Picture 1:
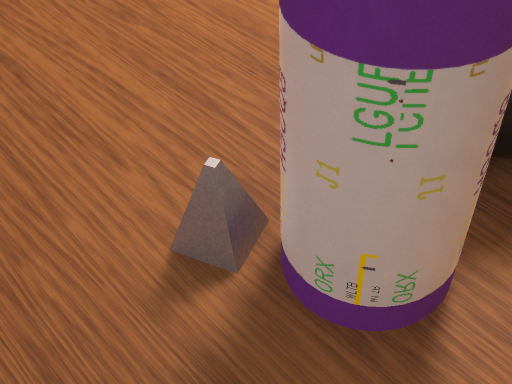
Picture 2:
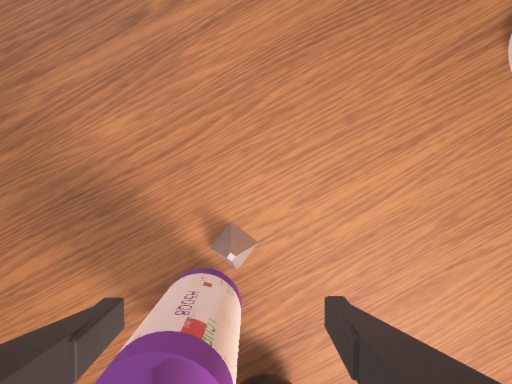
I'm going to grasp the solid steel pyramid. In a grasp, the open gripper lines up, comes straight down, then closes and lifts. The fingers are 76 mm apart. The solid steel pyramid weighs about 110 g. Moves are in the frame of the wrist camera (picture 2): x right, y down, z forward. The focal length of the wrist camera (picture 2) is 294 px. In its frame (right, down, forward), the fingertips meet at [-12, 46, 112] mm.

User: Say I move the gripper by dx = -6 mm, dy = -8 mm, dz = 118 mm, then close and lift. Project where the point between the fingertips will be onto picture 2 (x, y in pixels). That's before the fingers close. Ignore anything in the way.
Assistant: [233, 240]

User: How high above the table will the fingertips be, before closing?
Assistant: 24 mm

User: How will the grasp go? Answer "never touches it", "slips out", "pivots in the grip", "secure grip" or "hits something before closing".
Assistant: slips out

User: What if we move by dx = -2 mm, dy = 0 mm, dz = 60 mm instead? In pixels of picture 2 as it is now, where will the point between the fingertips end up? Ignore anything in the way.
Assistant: [232, 270]
